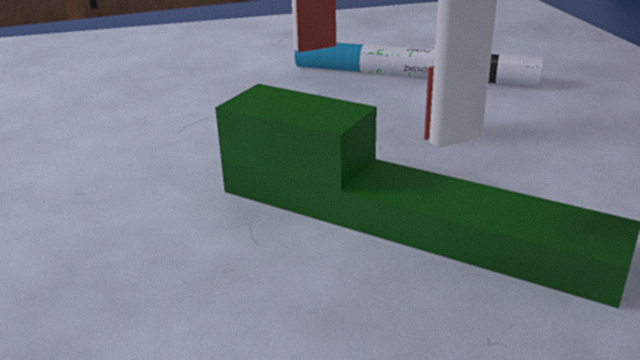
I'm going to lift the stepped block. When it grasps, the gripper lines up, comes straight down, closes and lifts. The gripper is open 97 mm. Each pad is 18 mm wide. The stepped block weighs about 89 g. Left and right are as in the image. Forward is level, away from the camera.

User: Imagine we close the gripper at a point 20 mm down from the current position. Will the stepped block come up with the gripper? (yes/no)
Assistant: no
